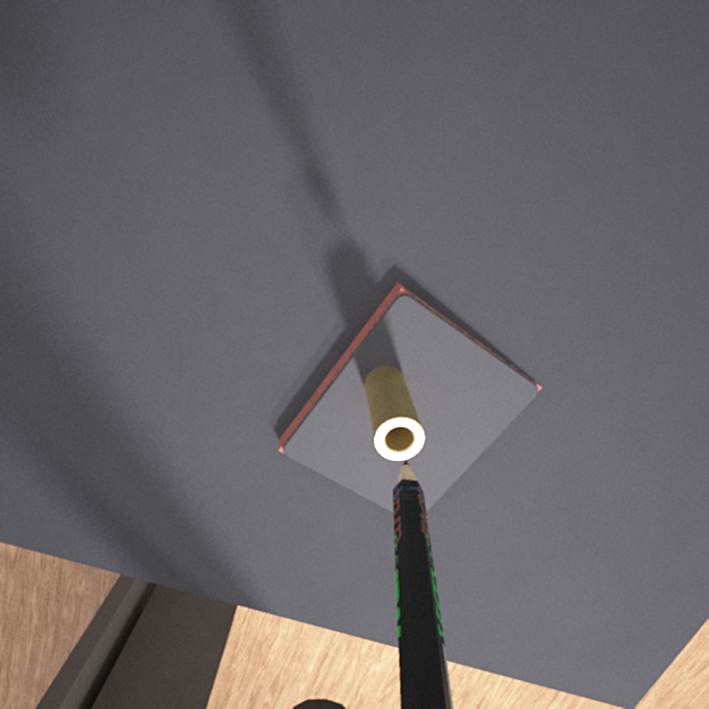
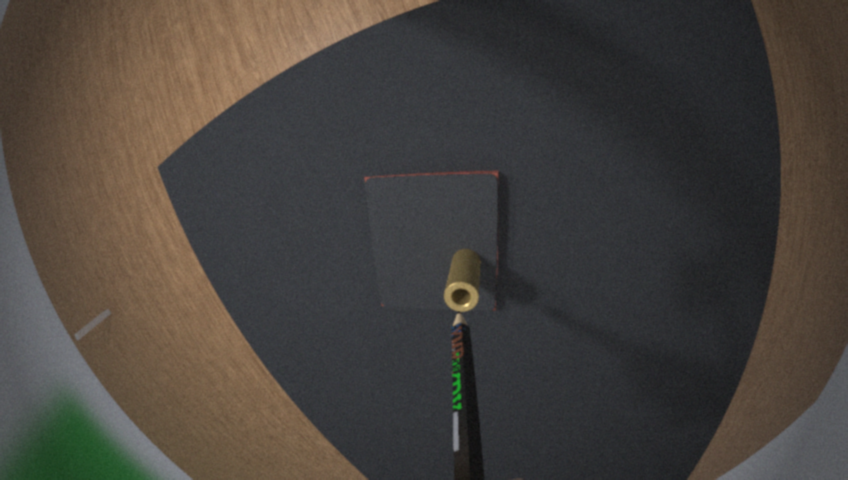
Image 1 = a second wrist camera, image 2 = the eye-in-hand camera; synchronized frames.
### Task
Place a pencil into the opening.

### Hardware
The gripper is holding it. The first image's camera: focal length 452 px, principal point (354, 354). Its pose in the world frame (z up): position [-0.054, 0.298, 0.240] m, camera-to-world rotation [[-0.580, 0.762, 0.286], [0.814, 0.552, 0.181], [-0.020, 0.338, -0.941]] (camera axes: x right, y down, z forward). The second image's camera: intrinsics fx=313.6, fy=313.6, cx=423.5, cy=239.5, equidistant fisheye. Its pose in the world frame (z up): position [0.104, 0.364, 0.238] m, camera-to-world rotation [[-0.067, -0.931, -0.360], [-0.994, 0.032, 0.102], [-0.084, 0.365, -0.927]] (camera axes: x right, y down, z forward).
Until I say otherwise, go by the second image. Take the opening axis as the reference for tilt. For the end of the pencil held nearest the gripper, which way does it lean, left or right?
right

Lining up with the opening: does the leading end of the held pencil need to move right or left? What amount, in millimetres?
0.0 mm

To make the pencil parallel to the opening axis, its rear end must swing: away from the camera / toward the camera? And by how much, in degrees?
away, 2°

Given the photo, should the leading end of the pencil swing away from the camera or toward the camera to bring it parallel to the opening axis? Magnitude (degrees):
toward, 2°
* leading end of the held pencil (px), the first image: (405, 461)
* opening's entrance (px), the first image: (399, 439)
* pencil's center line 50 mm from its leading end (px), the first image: (415, 573)
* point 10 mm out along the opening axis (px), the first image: (403, 455)
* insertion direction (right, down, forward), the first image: [-0.06, -0.39, 0.92]
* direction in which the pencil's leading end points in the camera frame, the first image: [0.06, -0.34, 0.94]
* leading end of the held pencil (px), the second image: (459, 311)
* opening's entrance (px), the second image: (461, 297)
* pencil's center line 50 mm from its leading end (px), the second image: (463, 379)
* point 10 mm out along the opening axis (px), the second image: (459, 307)
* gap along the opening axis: 13.8 mm
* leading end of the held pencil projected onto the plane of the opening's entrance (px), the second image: (461, 297)
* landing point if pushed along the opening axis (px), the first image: (399, 439)

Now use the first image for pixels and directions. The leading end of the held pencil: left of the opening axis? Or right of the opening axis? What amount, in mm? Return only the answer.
0.0 mm
